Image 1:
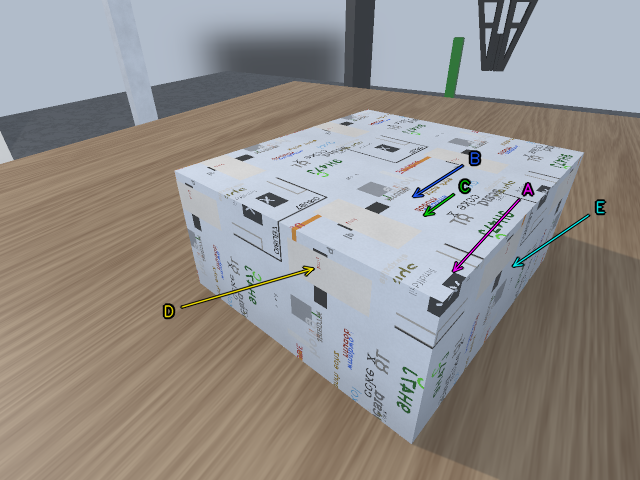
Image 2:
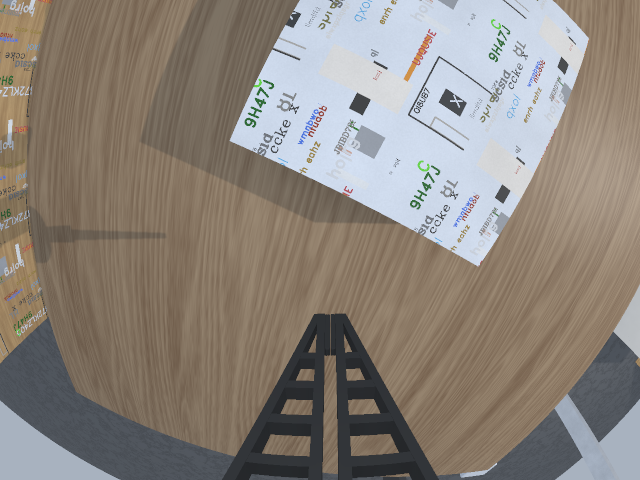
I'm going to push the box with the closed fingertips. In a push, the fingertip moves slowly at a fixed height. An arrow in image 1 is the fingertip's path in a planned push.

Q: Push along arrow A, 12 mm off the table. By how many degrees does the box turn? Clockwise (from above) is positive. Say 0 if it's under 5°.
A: 18

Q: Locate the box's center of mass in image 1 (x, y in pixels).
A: (382, 220)
